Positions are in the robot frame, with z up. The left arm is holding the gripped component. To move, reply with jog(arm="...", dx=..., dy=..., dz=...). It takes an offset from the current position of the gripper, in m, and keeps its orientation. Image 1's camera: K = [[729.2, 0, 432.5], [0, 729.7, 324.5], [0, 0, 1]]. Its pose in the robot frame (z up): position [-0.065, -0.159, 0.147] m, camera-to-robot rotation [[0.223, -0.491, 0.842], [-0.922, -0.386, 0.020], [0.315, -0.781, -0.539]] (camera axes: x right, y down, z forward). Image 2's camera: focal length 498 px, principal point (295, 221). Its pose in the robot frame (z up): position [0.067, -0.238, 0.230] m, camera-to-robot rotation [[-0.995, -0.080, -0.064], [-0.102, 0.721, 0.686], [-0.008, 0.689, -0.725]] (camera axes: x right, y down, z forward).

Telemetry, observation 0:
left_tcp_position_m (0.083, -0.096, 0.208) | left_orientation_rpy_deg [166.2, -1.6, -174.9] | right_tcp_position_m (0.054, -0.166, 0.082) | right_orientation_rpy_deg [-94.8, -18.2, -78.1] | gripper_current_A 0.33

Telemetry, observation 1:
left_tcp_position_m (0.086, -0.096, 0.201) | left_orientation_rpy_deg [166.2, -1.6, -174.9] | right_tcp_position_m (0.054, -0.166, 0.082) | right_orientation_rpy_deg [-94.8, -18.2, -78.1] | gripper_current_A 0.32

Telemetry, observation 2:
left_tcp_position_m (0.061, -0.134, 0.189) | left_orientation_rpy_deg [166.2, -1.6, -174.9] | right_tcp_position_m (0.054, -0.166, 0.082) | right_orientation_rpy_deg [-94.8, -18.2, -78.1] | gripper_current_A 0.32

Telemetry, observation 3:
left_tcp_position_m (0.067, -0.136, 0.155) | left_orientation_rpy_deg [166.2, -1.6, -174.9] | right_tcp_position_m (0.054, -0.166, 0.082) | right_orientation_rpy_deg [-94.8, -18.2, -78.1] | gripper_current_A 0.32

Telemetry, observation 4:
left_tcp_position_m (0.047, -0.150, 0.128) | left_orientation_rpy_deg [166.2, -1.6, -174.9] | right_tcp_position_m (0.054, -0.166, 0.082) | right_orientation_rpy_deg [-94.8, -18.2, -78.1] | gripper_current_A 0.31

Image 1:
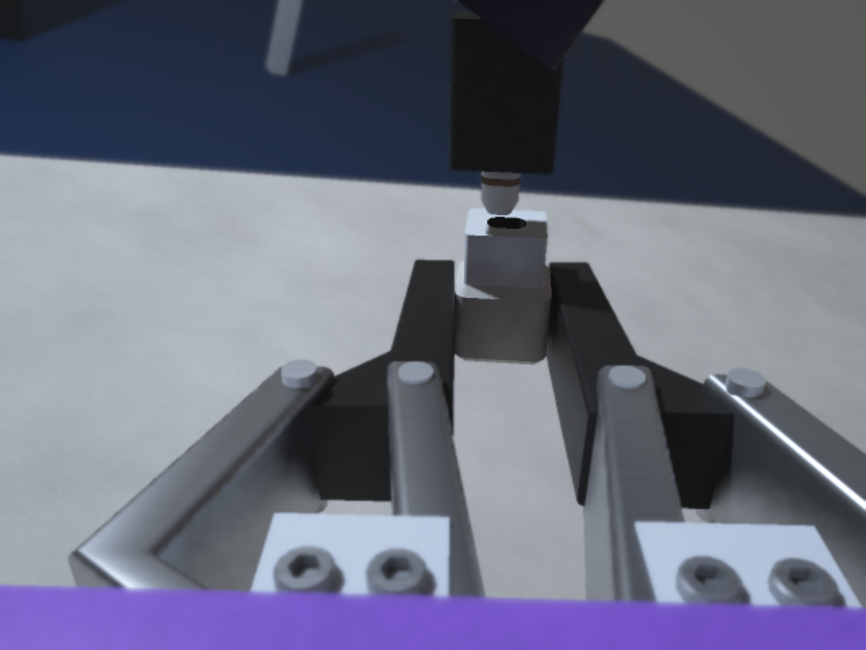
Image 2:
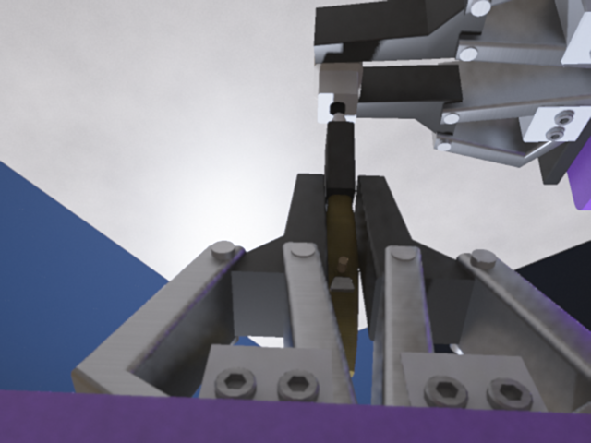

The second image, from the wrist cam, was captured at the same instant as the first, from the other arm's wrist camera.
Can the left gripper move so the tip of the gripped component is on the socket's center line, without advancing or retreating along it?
jog(arm="left", dx=0.001, dy=-0.001, dz=0.000)

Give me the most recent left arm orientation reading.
[166.2, -1.6, -174.9]
